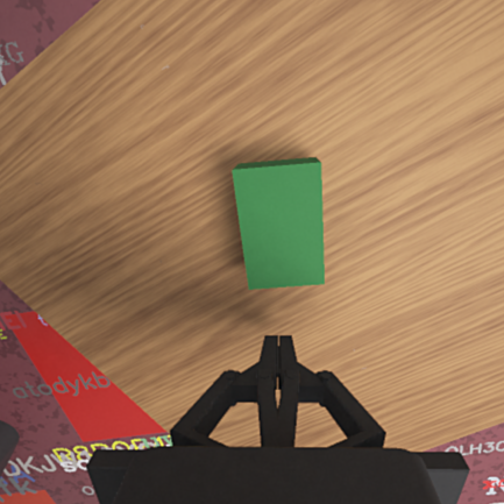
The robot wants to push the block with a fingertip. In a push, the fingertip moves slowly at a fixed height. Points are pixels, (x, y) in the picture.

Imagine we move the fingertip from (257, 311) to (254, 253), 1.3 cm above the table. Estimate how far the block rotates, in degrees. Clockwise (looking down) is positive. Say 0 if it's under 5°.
11
